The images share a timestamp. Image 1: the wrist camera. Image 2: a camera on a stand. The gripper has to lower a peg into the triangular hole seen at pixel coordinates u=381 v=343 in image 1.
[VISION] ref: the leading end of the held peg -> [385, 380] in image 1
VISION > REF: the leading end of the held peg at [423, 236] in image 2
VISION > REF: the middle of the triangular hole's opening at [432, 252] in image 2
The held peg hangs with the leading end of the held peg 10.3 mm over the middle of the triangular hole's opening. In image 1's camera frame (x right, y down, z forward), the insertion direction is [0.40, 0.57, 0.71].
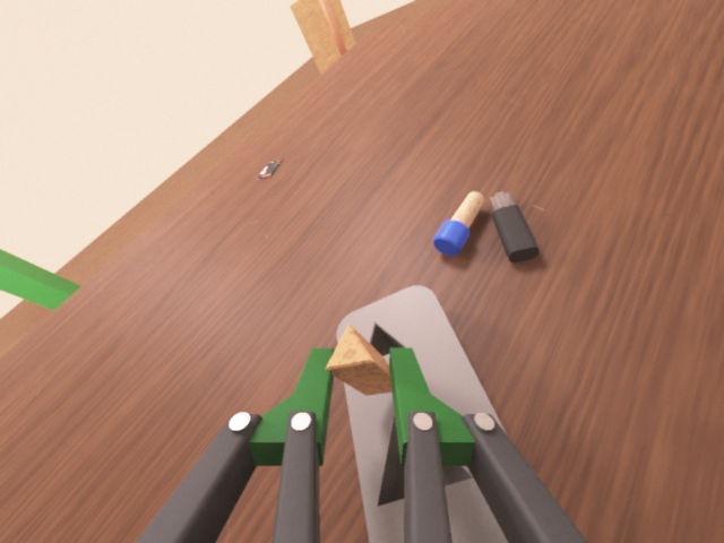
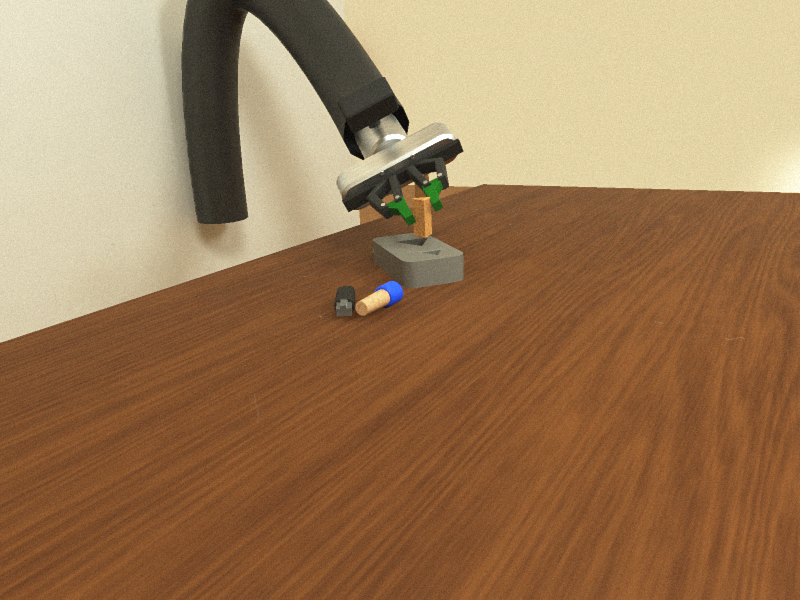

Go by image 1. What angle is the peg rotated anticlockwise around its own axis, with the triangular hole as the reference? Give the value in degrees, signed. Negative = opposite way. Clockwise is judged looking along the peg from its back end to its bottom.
-12
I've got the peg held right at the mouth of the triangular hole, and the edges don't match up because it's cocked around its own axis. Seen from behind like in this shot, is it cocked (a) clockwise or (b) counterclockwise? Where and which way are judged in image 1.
a
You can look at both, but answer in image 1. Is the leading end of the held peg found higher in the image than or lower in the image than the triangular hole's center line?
Lower
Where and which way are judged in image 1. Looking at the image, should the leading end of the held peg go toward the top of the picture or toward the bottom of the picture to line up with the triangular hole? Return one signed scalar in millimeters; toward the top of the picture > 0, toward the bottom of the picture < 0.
+20.9
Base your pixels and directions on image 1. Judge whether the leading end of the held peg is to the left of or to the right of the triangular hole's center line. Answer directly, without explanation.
Right
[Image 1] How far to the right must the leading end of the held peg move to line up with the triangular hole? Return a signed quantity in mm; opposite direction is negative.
-4.7
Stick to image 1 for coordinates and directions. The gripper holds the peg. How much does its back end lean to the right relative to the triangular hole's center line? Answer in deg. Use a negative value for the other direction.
0
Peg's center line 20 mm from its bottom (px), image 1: [366, 365]
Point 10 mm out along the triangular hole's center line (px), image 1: [373, 335]
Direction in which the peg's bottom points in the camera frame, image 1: [0.40, 0.57, 0.71]
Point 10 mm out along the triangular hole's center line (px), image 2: [432, 241]
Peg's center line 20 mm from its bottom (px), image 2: [422, 214]
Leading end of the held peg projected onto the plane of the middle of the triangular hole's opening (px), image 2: [424, 247]
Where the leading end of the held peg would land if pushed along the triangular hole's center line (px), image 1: [393, 387]
